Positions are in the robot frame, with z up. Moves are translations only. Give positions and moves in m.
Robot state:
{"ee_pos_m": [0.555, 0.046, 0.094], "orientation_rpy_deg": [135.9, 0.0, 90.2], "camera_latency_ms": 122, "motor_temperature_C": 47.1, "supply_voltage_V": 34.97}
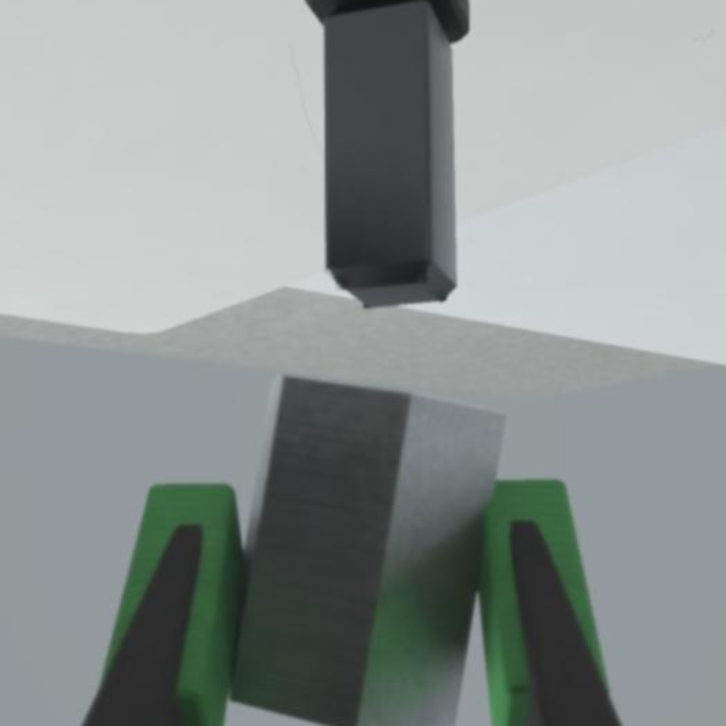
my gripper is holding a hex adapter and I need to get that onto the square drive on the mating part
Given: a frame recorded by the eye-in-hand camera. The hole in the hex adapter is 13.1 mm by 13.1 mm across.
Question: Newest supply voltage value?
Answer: 34.97 V
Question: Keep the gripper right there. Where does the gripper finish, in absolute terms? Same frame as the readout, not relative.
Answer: [0.555, 0.046, 0.094]
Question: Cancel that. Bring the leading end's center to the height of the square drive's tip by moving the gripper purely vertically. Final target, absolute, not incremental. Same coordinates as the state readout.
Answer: [0.555, 0.046, 0.082]
